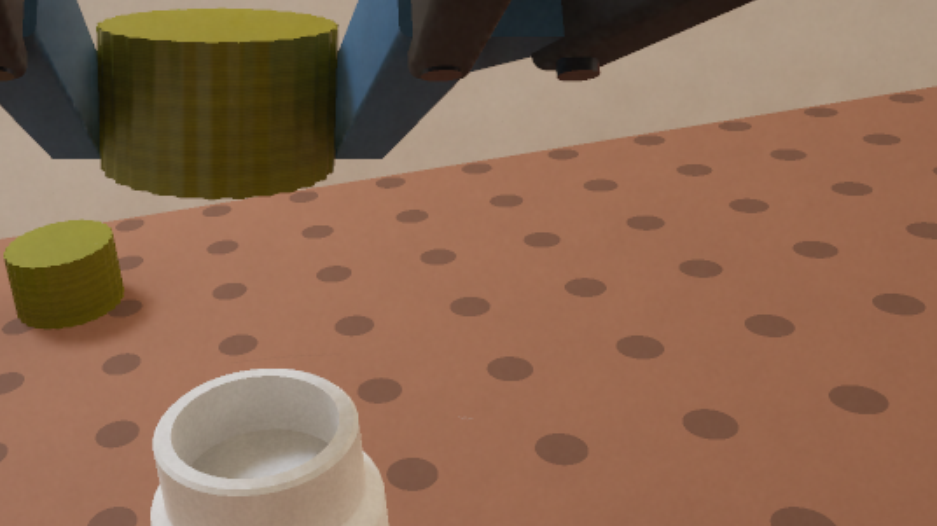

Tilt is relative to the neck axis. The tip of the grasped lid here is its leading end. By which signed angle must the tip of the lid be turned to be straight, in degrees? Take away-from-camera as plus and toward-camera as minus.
+3.5°
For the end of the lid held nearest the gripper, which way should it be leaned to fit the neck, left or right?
left
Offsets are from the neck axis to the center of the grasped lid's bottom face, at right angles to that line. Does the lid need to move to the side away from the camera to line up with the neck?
No
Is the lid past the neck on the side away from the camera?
Yes
